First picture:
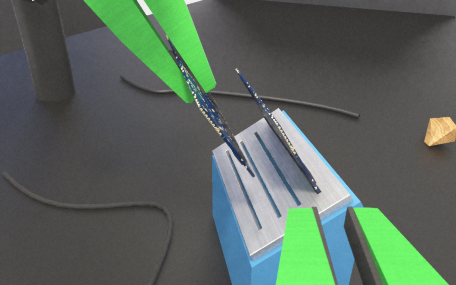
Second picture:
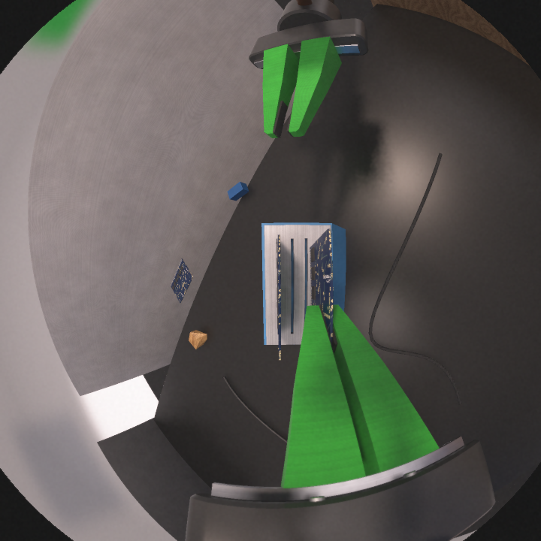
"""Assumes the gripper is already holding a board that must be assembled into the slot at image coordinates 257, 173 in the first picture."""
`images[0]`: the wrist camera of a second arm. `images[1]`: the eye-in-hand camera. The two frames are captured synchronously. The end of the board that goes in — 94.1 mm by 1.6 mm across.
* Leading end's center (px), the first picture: (229, 131)
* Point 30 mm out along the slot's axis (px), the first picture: (235, 142)
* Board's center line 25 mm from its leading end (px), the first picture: (210, 105)
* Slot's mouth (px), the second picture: (306, 288)
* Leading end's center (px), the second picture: (311, 305)
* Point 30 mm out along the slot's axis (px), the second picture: (311, 294)
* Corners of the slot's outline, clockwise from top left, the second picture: (304, 240), (307, 240), (306, 332), (304, 332)
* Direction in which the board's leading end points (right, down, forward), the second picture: [0.03, 0.07, 1.00]
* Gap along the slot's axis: 34.8 mm
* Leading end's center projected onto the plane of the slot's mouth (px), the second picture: (305, 296)
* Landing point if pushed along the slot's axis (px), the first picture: (254, 166)
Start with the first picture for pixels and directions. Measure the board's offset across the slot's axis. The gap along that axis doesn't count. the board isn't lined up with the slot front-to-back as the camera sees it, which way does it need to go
forward, toward the camera
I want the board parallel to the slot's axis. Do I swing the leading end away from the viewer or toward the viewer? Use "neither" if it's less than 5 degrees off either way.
Toward
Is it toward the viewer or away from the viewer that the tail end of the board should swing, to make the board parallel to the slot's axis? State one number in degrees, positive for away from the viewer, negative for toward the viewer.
9
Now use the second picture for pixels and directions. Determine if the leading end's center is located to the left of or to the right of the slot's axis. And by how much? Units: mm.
0.3 mm left
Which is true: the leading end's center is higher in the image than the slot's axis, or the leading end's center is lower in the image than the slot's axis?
Lower
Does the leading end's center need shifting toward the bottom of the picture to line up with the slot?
No
